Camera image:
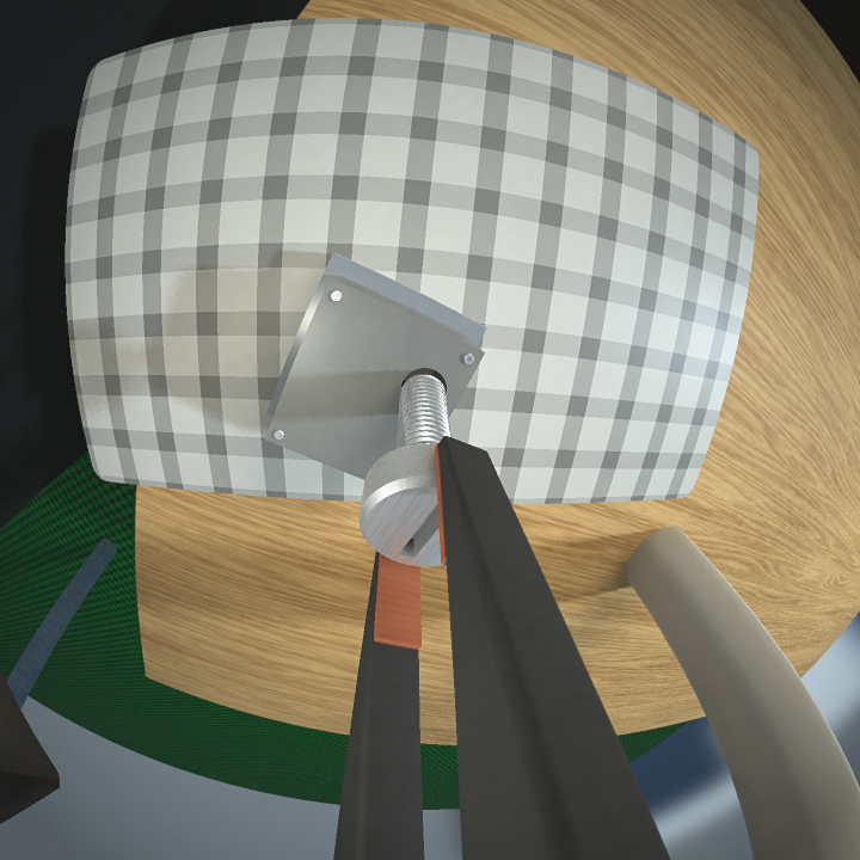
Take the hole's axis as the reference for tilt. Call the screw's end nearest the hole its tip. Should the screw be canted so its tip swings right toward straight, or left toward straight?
Left
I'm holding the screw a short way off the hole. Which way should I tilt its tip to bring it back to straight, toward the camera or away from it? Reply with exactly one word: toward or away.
away
